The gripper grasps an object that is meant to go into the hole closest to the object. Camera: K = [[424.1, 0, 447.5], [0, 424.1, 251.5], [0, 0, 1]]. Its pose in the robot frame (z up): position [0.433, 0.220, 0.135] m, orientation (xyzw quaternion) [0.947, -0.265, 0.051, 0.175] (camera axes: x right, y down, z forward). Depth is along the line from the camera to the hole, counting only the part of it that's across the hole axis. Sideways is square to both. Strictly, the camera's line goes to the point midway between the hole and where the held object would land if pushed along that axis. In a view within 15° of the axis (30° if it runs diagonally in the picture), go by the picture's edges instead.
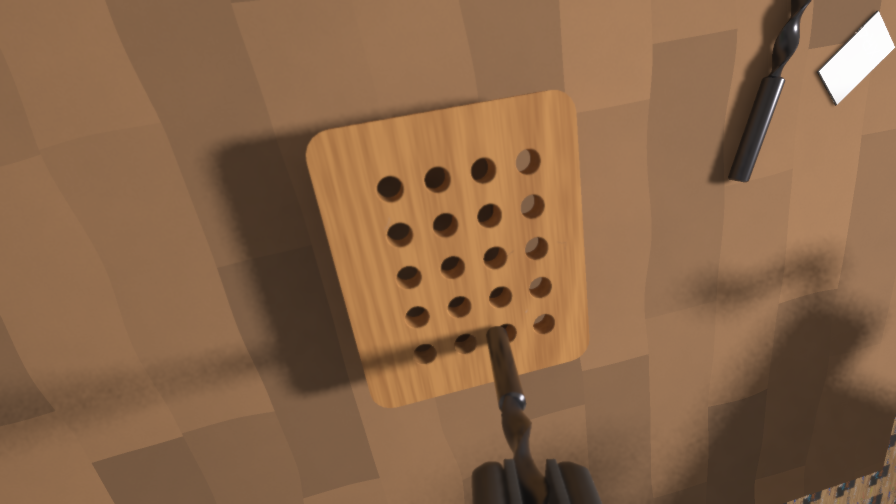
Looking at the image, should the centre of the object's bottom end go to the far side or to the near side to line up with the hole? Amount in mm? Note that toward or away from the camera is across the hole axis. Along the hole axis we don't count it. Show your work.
Leading end at (496, 334), hole at (505, 334)
Gap along the axis ≈ 0.7 mm
Pushed straight in, it lands at (495, 333)
Its miss has a component of 5.7 px to the near side
Scale that way ≈ 2.65 px/mm
Offset = 5.7 / 2.65 = 2.2 mm
=> far side, 2.2 mm
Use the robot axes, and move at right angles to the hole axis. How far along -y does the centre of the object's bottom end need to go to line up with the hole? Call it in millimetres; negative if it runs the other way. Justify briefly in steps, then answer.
Move right ≈ 2.5 mm, along [1.00, 0.02, 0.00]
Move to the far side ≈ 2.2 mm, along [0.02, -1.00, 0.00]
y: 2.5 × 0.02 + 2.2 × -1.0 = -2.2 mm
=> +2.2
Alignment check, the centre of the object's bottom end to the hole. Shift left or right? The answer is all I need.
right
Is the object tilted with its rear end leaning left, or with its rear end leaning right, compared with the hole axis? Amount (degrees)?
left, 9°
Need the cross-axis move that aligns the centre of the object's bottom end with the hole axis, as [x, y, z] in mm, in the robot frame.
[2.5, -2.1, 0.0]
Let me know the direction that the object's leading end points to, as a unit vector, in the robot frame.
[0.16, -0.11, -0.98]
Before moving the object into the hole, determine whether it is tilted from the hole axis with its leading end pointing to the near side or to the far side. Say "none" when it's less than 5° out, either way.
far side
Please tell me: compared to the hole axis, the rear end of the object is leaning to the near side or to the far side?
near side
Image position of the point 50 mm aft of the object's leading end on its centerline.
(522, 451)
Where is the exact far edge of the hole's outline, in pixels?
(510, 342)
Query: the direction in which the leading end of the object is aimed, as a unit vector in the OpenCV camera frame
[0.00, -0.29, 0.96]
